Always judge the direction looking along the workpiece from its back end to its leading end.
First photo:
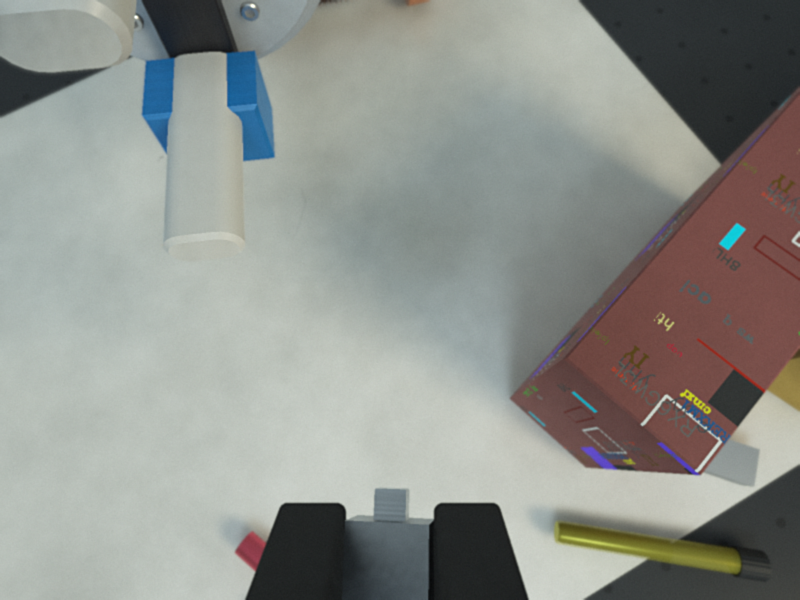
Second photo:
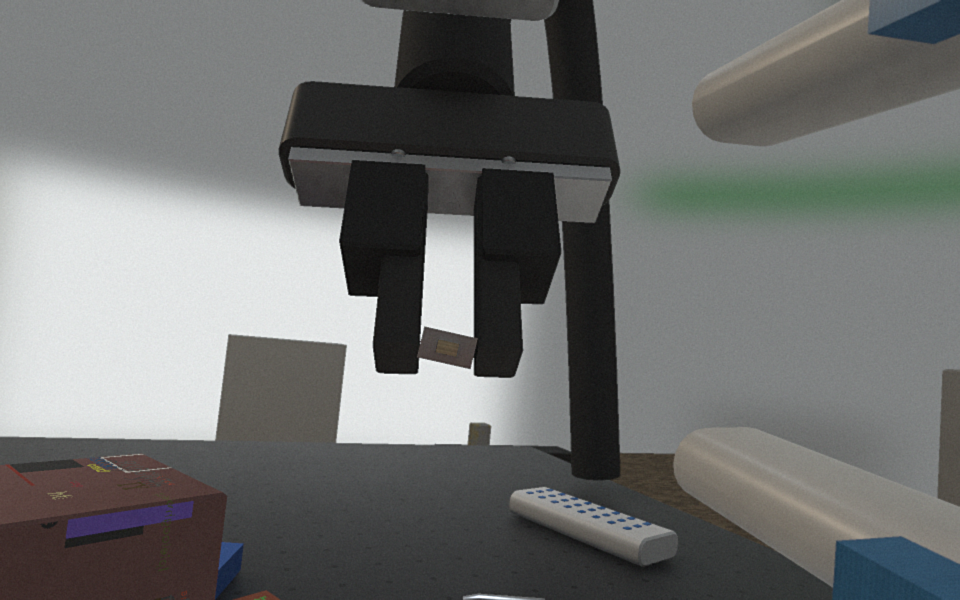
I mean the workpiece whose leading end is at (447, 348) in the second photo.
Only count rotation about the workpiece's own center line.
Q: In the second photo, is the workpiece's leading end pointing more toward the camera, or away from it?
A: toward
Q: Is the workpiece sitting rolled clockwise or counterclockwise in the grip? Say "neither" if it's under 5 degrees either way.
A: counterclockwise
